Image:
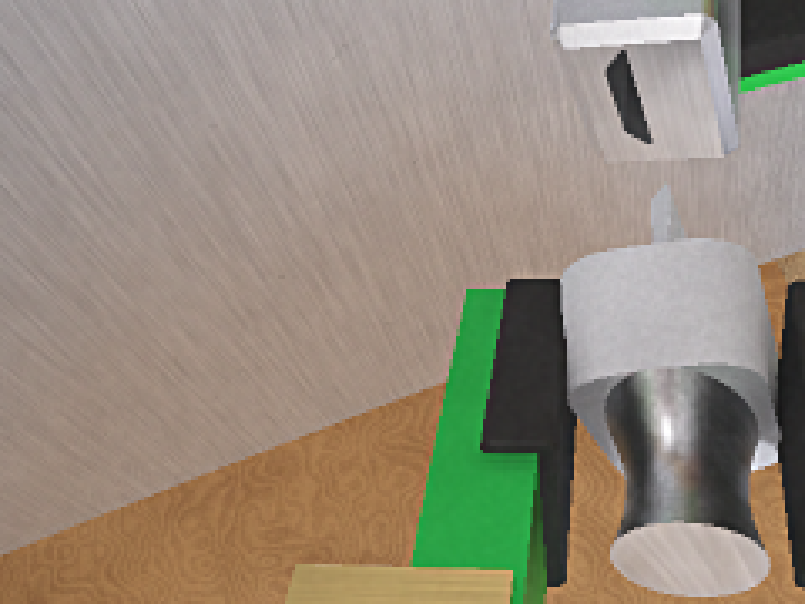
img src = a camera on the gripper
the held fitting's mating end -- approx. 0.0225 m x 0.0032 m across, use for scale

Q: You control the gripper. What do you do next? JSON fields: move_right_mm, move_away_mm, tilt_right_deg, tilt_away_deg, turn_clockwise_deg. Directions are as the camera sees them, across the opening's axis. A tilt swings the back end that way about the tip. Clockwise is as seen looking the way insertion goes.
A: {"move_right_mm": -7.1, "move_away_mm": -7.7, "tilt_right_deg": -6, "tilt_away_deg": 1, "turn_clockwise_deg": 2}

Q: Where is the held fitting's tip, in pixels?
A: (670, 224)

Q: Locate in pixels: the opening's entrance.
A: (627, 101)

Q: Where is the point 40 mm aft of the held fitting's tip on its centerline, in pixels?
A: (689, 494)

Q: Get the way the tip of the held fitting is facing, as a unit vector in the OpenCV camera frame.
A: [-0.04, -0.93, 0.36]

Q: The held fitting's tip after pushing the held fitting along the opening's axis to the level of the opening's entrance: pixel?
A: (674, 134)
